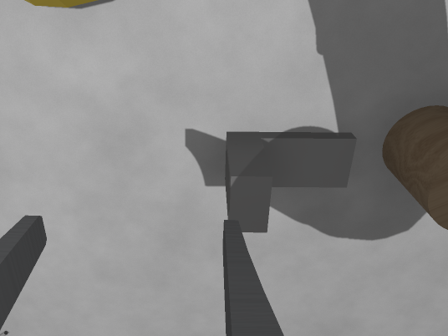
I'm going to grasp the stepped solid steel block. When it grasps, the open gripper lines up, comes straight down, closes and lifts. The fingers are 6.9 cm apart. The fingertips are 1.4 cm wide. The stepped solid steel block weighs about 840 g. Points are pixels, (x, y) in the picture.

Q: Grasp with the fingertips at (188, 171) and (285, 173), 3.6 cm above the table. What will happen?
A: It's held firmly, and lifts cleanly.
